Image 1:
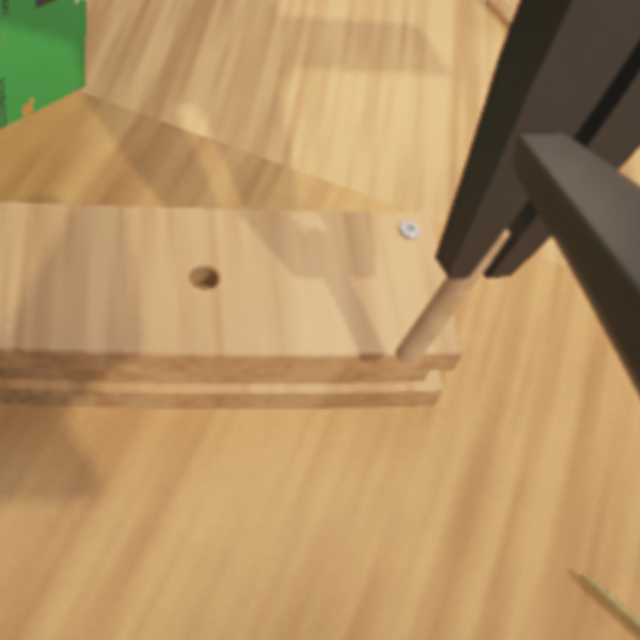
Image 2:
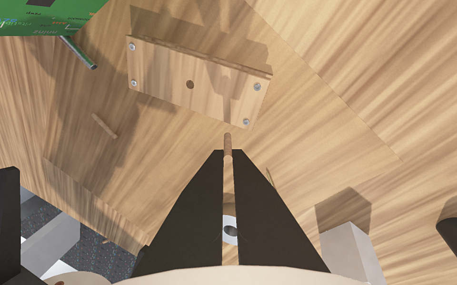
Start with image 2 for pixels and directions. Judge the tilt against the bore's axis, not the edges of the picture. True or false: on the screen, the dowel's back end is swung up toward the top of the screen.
True
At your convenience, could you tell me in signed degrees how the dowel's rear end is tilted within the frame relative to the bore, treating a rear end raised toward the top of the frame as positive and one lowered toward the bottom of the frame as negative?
+5°
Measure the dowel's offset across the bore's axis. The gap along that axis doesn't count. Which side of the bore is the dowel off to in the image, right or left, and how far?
Right, 27.0 mm
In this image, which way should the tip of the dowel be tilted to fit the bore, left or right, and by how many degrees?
Right, 17 degrees
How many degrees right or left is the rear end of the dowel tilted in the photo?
17° right.
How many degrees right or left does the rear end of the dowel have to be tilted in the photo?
17° left.
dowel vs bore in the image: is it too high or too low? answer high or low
low
